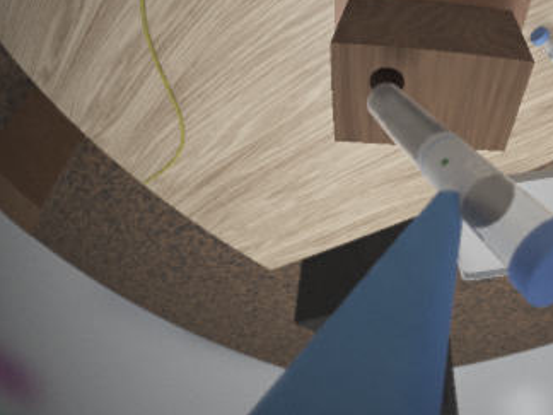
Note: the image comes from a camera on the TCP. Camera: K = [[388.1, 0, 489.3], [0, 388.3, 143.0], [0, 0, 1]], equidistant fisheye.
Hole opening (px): [386, 82]
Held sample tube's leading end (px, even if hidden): [384, 100]
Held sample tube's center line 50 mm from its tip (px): [442, 157]
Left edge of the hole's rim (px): [369, 80]
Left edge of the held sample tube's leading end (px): [368, 100]
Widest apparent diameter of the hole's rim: 35 px
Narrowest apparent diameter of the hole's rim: 29 px
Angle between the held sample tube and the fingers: 35.9 deg
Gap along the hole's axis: 17.6 mm
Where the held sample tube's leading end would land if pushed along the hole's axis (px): [387, 73]
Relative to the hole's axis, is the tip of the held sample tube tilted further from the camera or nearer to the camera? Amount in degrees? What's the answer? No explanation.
Further, 21.4 deg
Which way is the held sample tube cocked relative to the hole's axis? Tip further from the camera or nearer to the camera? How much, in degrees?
Further, 21.4 deg
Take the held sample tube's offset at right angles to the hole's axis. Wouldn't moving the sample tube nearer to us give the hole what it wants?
No
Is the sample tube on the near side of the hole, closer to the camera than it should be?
Yes
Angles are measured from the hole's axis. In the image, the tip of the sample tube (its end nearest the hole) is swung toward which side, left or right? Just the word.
left
